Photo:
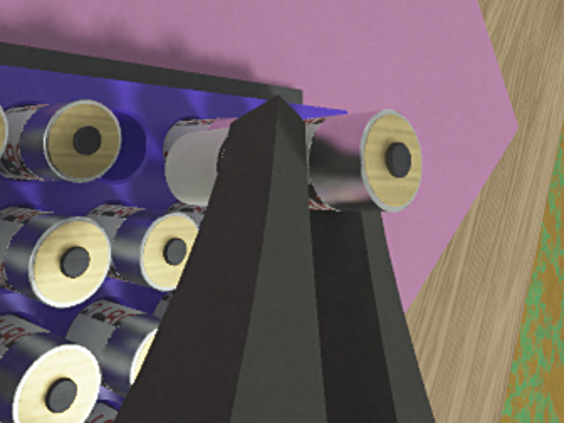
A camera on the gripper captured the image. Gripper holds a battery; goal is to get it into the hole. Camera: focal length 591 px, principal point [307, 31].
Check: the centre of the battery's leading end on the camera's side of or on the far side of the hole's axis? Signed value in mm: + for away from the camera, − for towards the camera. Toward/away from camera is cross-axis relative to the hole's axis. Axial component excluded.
3.4

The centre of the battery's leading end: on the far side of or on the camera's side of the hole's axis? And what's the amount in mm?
Far side, 3.4 mm

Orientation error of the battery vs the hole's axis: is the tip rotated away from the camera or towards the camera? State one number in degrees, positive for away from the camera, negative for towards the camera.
3

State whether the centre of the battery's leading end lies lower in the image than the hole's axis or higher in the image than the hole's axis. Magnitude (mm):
Lower, 4.4 mm

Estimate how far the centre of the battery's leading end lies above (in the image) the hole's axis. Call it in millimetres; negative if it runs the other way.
-4.4
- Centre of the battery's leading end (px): [195, 167]
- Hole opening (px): [118, 146]
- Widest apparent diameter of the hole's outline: 70 px
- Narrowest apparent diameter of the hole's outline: 61 px
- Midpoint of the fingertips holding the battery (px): [307, 156]
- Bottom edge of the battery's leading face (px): [194, 204]
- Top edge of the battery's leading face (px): [196, 131]
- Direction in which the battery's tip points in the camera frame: [-0.70, 0.18, 0.69]
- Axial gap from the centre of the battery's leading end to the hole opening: 24.0 mm
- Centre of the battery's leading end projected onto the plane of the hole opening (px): [130, 166]
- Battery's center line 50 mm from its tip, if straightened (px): [406, 173]
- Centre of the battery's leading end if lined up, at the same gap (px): [182, 145]
